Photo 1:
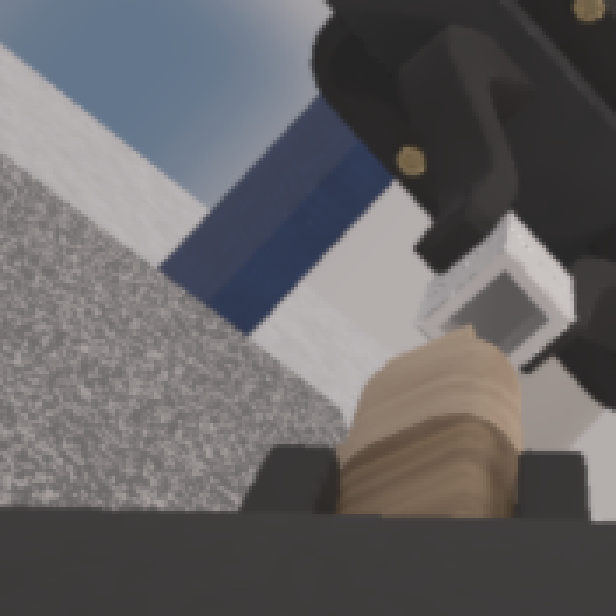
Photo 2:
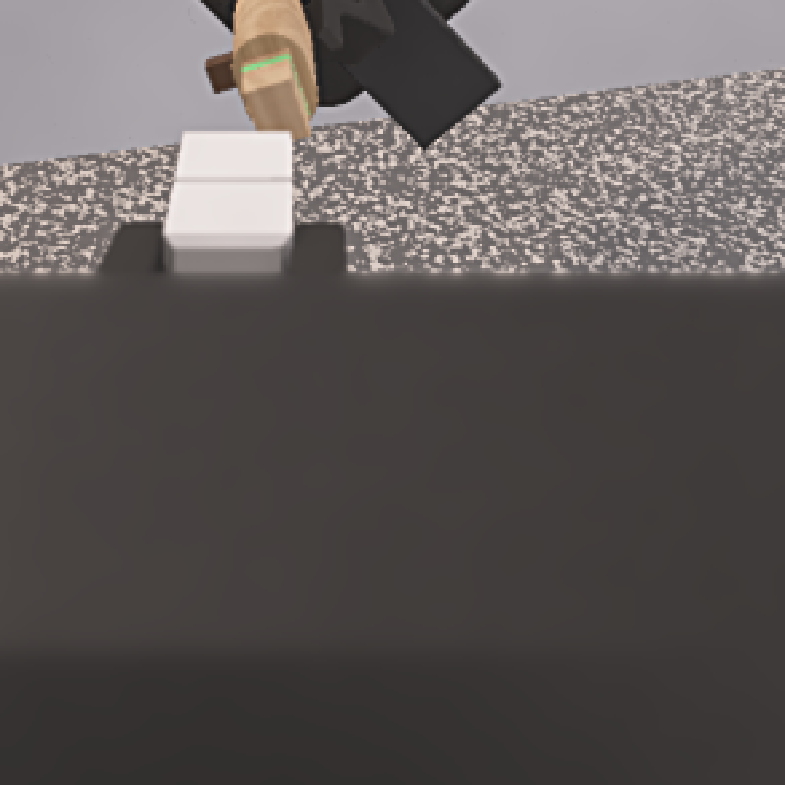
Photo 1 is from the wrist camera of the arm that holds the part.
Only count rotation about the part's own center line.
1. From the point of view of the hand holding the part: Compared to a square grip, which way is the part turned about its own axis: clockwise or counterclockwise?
Counterclockwise
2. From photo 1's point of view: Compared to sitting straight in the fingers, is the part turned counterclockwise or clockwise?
Counterclockwise
